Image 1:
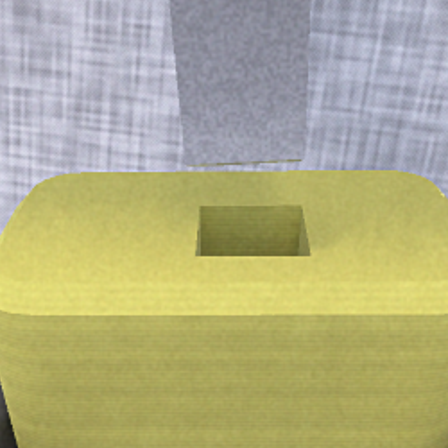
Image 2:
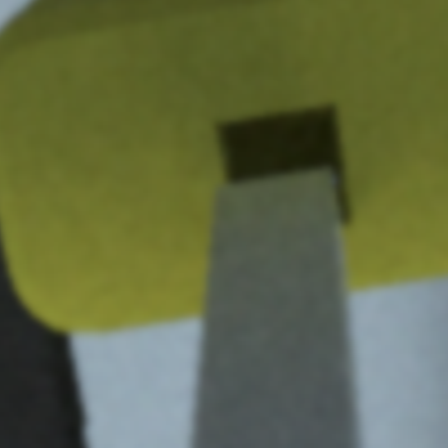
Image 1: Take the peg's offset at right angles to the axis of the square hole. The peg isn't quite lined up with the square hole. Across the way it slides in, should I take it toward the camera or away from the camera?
away
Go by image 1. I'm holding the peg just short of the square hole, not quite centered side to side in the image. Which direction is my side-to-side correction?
Rightward.
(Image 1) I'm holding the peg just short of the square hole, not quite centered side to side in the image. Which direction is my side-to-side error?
Leftward.
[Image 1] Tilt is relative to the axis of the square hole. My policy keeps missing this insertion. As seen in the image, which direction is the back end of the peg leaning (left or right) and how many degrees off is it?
Left, 2 degrees
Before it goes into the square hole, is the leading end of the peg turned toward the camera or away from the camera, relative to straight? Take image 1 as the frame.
away
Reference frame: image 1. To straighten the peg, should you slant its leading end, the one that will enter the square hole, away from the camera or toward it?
toward
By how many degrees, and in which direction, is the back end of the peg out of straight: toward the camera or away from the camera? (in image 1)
7°, toward the camera
